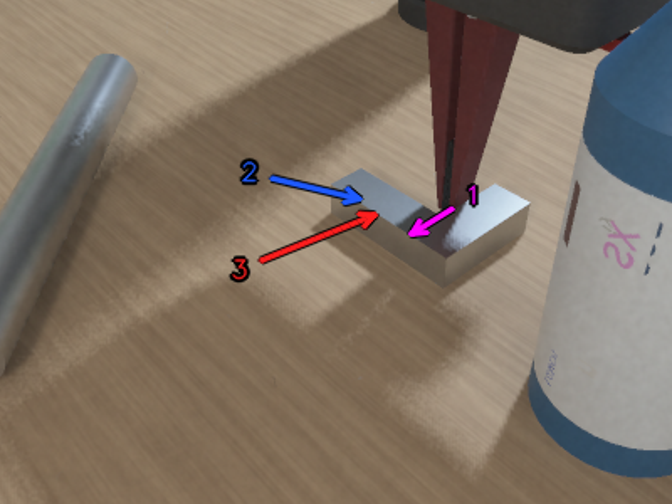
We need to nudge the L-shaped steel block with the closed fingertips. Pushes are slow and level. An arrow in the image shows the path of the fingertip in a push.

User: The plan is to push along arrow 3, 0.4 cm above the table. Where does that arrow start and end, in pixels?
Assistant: From (261, 260) to (374, 215)

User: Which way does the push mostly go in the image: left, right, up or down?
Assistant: right

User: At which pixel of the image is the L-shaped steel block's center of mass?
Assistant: (428, 224)

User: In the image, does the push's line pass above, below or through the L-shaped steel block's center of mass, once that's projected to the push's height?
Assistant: Above it

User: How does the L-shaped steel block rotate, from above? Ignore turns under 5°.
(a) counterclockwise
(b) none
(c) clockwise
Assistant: c
